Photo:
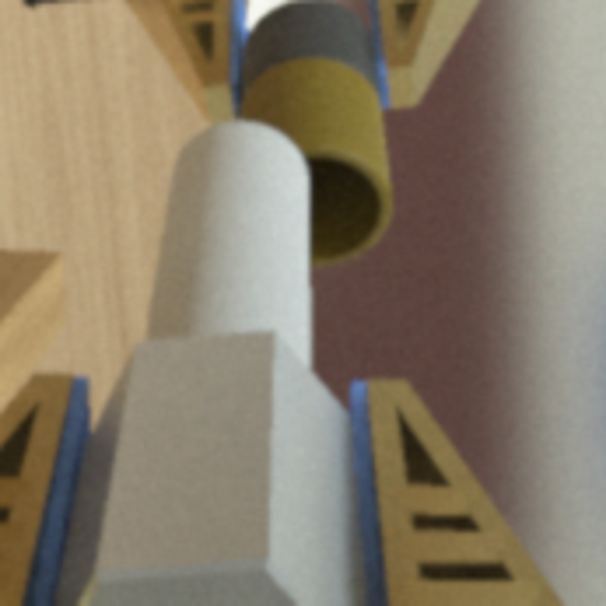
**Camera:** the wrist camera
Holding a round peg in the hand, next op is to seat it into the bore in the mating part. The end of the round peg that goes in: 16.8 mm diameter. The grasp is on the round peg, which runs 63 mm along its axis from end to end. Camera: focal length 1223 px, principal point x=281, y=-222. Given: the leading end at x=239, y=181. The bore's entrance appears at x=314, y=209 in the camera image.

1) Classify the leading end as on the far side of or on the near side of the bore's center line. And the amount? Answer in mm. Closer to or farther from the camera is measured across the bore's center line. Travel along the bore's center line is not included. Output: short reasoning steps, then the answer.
Leading end at x=239, y=181, bore at x=314, y=209
Gap along the axis ≈ 3.3 mm
Pushed straight in, it lands at x=240, y=163
Its miss has a component of 45.7 px to the near side
Scale that way ≈ 6.17 px/mm
Offset = 45.7 / 6.17 = 7.4 mm
So: 7.4 mm to the near side
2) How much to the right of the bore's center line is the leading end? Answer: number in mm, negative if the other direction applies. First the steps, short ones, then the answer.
Leading end at x=239, y=181, bore at x=314, y=209
Gap along the axis ≈ 3.3 mm
Pushed straight in, it lands at x=240, y=163
Its miss has a component of 73.5 px left
Scale that way ≈ 7.86 px/mm
Offset = 73.5 / 7.86 = 9.4 mm
So: -9.4
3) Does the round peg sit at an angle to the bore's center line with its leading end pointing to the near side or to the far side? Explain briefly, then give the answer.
If it were straight, the round peg would be seen about 42° from end-on
It's seen about 34° from end-on
Its tail end leans 42 - 34 = 8° to the near side, so its leading end points to the far side
So: far side
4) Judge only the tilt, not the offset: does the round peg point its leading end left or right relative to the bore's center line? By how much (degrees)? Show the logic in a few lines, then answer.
Leading end at x=239, y=181
50 mm back along its center line: x=212, y=530
If it were straight, that would be at x=221, y=588
The difference has a component of 7.8 px left
At about 11.75 px/mm, that's 7.8 / 11.75 = 0.7 mm
Its tail end leans asin(0.7 / 50) = 1° that way, so its leading end points right
So: 1° right
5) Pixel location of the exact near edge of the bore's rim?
x=315, y=155
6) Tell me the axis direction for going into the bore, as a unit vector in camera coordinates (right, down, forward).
[0.00, -0.40, 0.92]
